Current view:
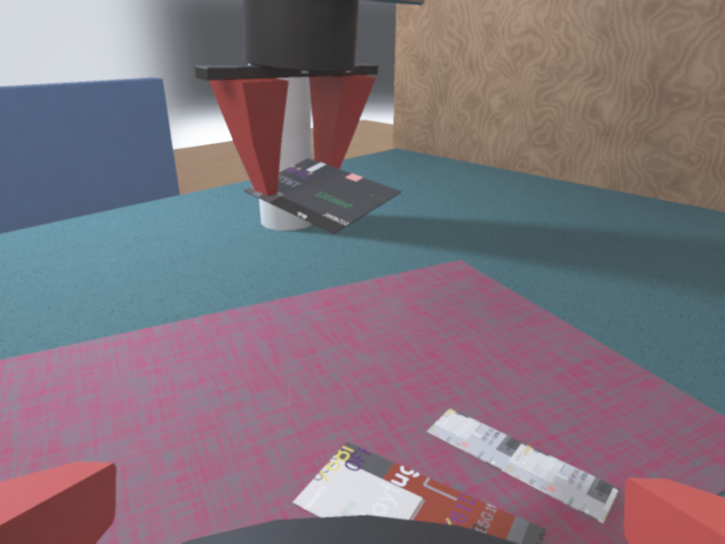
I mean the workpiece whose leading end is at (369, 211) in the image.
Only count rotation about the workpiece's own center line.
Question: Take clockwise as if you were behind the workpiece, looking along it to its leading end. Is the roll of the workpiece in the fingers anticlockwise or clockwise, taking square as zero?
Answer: Clockwise
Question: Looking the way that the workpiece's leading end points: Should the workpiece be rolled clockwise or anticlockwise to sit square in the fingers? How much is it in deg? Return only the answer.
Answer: Anticlockwise, 16°
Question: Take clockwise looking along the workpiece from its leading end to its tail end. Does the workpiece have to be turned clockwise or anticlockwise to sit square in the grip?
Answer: Clockwise
